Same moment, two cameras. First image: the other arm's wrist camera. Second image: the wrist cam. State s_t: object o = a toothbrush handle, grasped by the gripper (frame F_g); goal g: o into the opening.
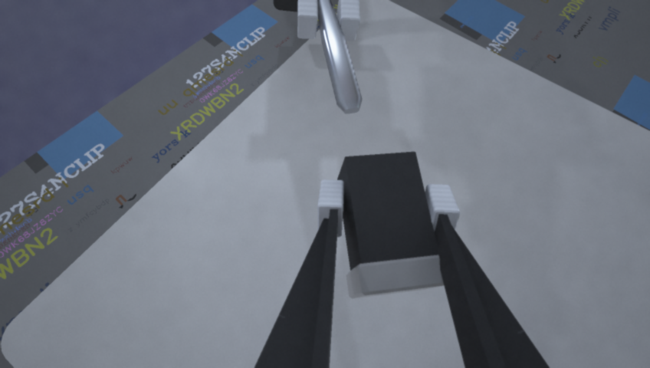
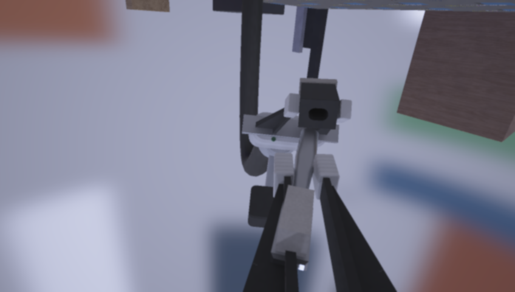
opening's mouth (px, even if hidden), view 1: [373, 165]
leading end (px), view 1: [351, 110]
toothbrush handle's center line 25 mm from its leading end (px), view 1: [338, 59]
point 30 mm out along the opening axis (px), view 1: [361, 96]
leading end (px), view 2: [310, 130]
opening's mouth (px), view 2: [318, 114]
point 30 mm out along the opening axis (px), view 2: [319, 134]
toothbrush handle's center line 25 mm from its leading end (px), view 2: [306, 150]
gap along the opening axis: 22.7 mm
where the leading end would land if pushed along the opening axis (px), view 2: [310, 116]
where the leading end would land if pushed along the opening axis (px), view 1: [361, 164]
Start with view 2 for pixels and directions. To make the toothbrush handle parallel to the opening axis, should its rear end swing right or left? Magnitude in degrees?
3.6° right
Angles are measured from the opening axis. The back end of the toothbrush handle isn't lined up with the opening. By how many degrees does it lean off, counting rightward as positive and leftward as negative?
-3.6°
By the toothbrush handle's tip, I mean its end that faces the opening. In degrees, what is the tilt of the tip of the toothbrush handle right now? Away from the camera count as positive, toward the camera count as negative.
+2.3°
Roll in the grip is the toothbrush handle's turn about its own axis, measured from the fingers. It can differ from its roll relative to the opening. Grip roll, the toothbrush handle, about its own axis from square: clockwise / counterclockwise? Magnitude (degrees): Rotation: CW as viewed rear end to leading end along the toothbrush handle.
4.3° clockwise
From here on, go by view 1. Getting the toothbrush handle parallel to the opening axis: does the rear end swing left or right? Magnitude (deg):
4.3° right
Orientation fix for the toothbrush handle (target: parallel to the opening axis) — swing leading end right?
no
